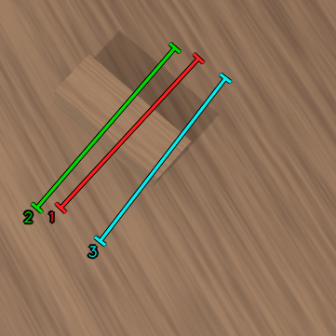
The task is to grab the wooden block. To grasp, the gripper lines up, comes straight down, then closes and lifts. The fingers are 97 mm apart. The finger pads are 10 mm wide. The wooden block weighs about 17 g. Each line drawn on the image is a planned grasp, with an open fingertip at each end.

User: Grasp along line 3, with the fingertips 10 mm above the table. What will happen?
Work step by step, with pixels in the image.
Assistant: Open fingertips: (100, 241) and (225, 78)
Way in: clear.
The fingers overlap it by 10 mm from their tips.
Width at the pads: 23 mm
Once gripped, the pads press on it head-on.
Weight: about 17 g
Center of mass: (120, 121), 27 mm horizontally from the middle of where it's gripped
The pads can hold that.
Answer: It's held firmly, and lifts cleanly.
